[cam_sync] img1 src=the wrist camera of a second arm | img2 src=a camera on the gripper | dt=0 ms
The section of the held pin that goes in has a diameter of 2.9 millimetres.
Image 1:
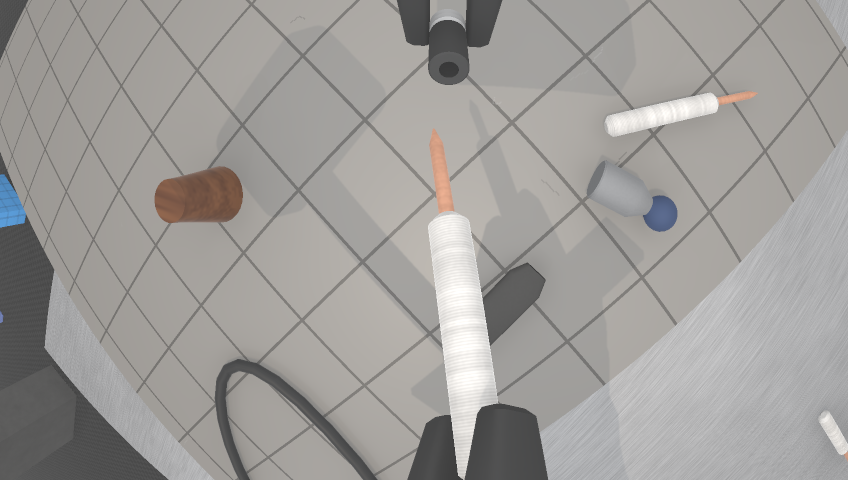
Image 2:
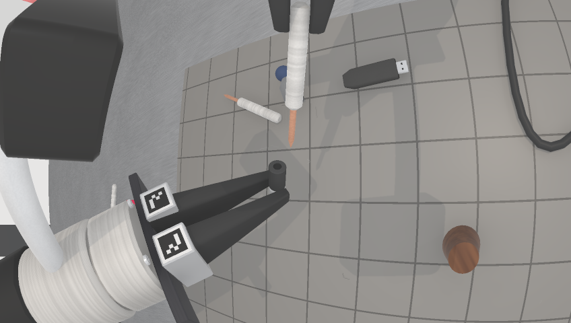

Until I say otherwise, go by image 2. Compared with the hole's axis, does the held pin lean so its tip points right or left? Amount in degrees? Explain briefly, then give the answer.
Tip at (290, 147)
50 mm back along its center line: (297, 45)
If it were straight, that would be at (296, 52)
The difference has a component of 1.5 px right
At about 2.64 px/mm, that's 1.5 / 2.64 = 0.6 mm
Its rear end leans asin(0.6 / 50) = 1° that way, so its tip points left
Final answer: Left, 1°
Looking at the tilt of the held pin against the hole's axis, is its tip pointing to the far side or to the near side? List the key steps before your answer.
If it were straight, the held pin would be seen about 44° from end-on
It's seen about 54° from end-on
Its rear end leans 54 - 44 = 10° to the far side, so its tip points to the near side
Final answer: Near side
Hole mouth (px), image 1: (448, 69)
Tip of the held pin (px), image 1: (433, 129)
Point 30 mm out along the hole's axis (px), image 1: (451, 166)
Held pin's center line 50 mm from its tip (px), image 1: (470, 375)
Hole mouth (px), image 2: (277, 166)
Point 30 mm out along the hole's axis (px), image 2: (278, 122)
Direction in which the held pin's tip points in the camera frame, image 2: [-0.05, 0.77, 0.63]
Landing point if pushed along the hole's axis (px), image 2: (289, 166)
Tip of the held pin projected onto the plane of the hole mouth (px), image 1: (434, 88)
